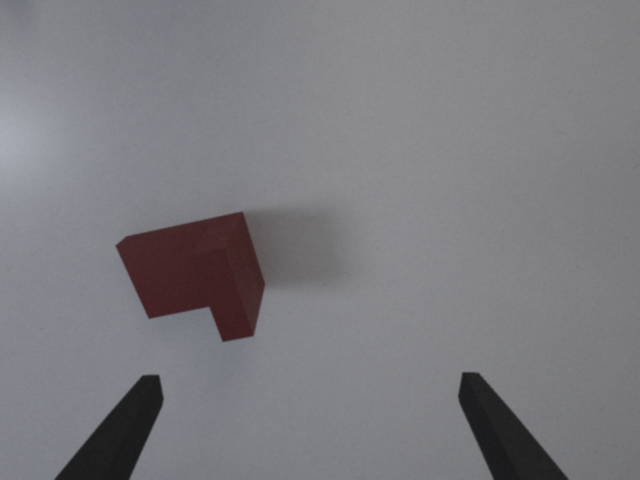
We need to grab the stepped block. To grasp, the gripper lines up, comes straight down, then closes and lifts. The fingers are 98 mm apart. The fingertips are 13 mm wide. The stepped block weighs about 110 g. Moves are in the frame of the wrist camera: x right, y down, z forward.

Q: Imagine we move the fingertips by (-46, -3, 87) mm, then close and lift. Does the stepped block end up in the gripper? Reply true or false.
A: false

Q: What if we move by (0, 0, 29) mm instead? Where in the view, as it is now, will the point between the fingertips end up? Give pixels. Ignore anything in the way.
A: (313, 358)

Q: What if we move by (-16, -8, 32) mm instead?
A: (273, 337)

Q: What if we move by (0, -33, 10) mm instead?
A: (312, 281)

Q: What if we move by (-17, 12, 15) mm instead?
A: (267, 403)

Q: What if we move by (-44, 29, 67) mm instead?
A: (225, 393)

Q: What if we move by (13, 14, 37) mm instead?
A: (344, 385)

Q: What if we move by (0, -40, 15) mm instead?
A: (312, 262)
